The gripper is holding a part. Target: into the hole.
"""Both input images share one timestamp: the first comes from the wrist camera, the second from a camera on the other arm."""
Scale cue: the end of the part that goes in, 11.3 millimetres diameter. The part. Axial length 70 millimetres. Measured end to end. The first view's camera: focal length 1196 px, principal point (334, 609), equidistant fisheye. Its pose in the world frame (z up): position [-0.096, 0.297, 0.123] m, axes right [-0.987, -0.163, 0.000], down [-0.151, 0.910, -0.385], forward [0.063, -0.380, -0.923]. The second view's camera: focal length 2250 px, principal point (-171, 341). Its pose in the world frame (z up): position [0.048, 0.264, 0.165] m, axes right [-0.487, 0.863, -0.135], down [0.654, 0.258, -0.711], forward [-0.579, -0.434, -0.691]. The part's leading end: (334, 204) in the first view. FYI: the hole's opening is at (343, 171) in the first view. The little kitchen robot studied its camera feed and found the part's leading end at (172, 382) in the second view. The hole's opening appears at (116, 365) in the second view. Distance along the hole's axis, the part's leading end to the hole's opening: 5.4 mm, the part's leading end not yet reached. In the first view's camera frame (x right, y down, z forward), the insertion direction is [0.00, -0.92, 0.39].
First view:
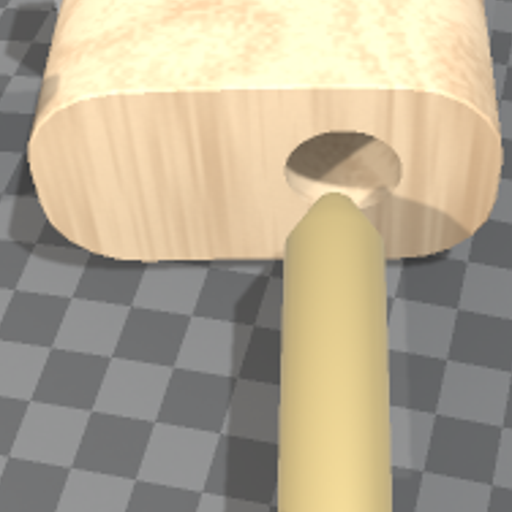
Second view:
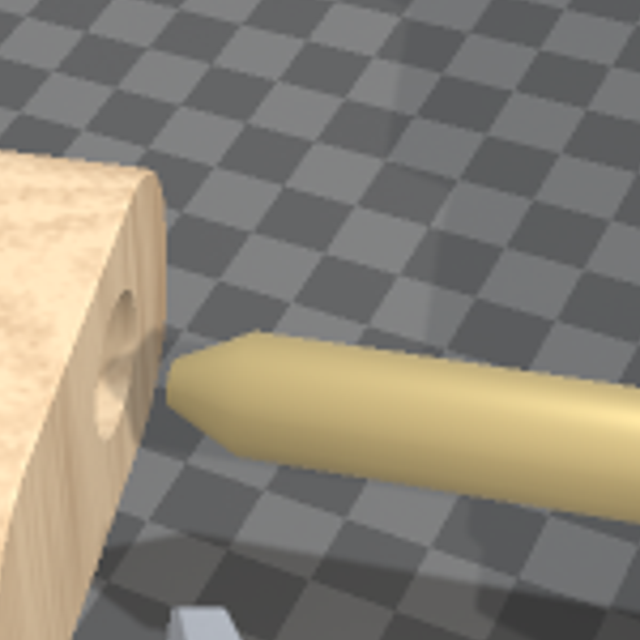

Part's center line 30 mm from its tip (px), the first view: (334, 422)
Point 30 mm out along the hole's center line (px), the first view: (344, 379)
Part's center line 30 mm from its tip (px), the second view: (519, 436)
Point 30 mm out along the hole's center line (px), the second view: (456, 418)
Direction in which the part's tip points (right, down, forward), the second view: [-0.93, -0.15, 0.33]
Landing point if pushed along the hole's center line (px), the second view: (113, 373)
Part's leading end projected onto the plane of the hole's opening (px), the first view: (334, 171)
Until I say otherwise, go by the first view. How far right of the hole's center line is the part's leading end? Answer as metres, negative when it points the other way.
-0.001
